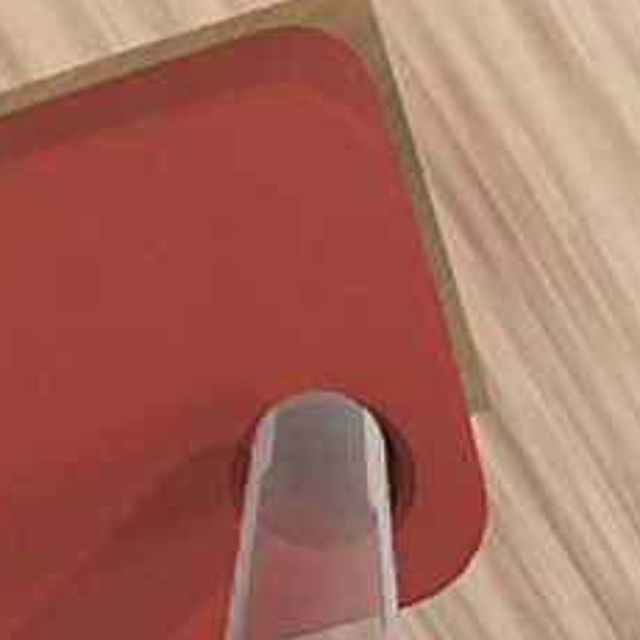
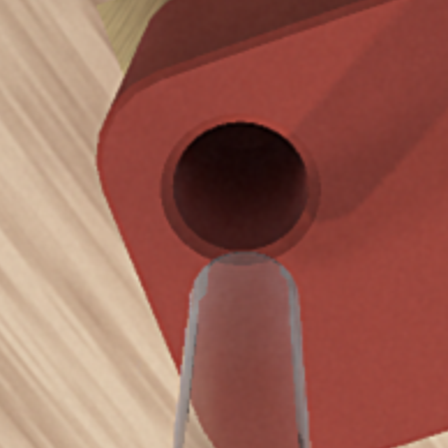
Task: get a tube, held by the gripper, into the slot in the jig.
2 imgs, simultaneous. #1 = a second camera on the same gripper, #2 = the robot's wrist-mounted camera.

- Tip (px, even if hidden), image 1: [318, 449]
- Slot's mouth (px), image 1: [322, 482]
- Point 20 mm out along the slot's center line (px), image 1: [320, 581]
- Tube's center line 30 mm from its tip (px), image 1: [313, 621]
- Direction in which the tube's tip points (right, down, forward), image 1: [0.00, -0.30, 0.95]
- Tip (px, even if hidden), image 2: [244, 298]
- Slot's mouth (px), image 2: [240, 190]
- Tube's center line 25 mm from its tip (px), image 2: [242, 418]
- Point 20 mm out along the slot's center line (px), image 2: [237, 260]
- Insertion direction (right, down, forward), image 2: [0.00, -0.30, 0.95]
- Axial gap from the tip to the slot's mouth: 11.1 mm
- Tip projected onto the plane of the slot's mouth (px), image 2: [245, 257]
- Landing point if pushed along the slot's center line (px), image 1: [319, 403]
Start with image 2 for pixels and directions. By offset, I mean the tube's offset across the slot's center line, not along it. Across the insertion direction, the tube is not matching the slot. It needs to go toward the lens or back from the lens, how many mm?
Toward the lens, 7.6 mm.
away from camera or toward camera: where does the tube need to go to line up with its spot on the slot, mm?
toward camera, 7.6 mm
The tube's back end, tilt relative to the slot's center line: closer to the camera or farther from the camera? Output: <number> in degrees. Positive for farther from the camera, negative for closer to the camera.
0
